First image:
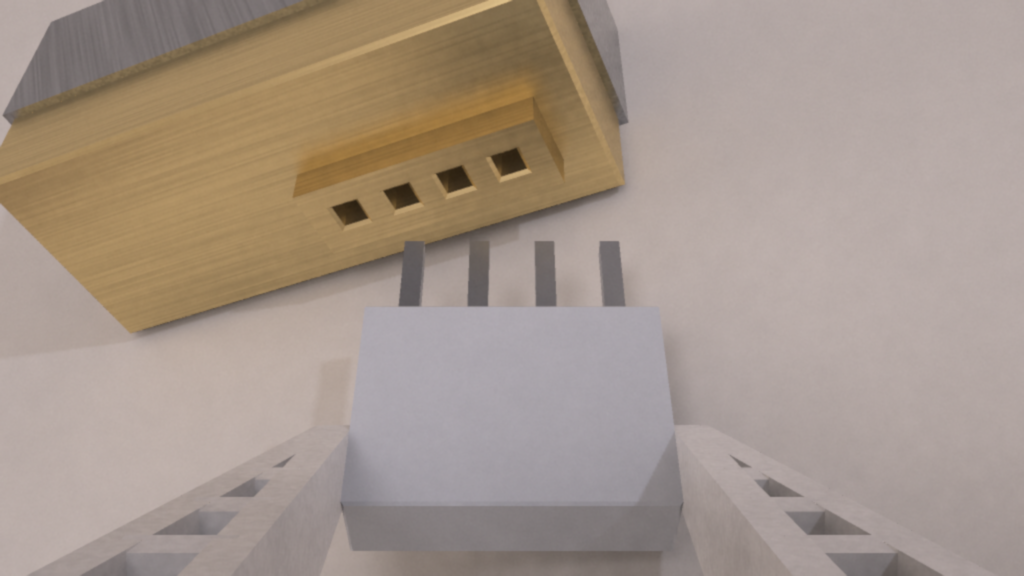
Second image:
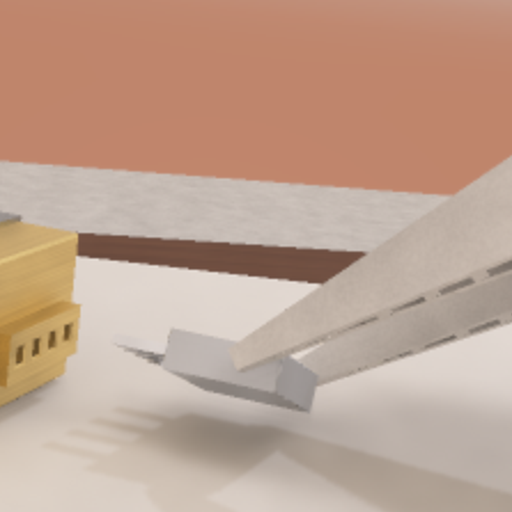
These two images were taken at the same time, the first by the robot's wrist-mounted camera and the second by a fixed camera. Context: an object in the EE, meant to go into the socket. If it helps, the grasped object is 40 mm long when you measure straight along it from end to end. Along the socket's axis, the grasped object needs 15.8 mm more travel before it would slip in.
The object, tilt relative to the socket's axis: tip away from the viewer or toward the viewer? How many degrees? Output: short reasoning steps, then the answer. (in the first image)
If it were straight, the object would be seen about 44° from end-on
It's seen about 44° from end-on
Its back end leans 44 - 44 = 0°
Final answer: 0 degrees
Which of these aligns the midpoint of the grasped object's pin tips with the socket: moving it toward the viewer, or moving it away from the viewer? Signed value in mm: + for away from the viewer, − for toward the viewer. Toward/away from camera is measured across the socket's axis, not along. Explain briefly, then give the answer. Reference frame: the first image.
The first image: tip at (511, 248), socket at (427, 190)
The second image: tip at (131, 348), socket at (45, 344)
Let g be the gap along the axis, d the offset away from the first image's camera, and s the offset to the right in the first image
s ≈ 11.2 mm
In the first image it looks 6.2 mm out along the axis: 0.66 g + 0.75 d - 0.04 s = 6.2
In the second image it looks 19.2 mm out along the axis: 0.92 g - 0.06 d + 0.39 s = 19.2
Solving: g = 15.8 mm, d = -5.0 mm
Final answer: 5.0
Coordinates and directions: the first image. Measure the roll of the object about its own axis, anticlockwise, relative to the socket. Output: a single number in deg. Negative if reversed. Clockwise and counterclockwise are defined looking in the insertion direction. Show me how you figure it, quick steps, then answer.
Across its tip, its midline runs from (405, 248) to (618, 248)
Matched to the socket, that would run from (415, 276) to (613, 218)
So it's rolled about 22° clockwise
Final answer: -22
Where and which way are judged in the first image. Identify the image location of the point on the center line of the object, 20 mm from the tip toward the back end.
(511, 373)
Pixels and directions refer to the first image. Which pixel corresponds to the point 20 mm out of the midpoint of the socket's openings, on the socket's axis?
(419, 297)
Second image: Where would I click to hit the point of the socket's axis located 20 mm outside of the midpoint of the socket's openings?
(127, 362)
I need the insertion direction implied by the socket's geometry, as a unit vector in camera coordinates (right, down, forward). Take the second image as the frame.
[-0.93, -0.20, 0.31]
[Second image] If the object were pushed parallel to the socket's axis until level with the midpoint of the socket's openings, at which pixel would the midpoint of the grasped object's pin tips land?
(68, 334)
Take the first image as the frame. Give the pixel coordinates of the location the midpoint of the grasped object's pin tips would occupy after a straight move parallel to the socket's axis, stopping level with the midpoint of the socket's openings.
(511, 166)
